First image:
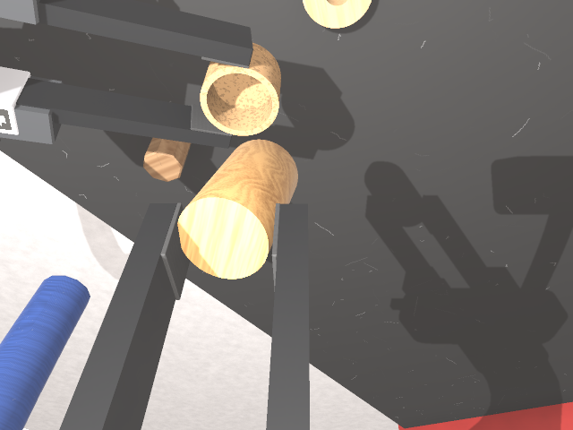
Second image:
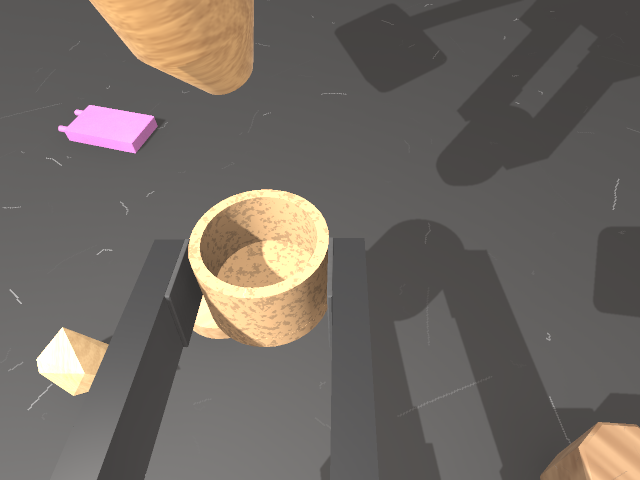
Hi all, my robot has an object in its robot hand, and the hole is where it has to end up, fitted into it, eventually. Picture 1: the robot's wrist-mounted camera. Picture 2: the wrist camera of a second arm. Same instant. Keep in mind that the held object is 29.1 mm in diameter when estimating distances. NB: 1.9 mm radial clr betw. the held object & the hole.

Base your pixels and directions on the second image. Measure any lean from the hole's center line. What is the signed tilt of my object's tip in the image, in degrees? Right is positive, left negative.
17°
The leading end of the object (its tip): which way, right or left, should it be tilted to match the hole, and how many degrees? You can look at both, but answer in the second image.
Left, 17°
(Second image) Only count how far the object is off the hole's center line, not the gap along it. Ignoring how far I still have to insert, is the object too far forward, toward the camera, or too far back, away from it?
It's too far back.
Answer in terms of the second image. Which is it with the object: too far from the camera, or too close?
Too far from the camera, 18.7 mm.
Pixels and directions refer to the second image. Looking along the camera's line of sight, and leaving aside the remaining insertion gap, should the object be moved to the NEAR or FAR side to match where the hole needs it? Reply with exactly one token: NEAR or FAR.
NEAR
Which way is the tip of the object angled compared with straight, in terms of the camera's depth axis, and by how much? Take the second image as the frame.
Away from the camera, 10°
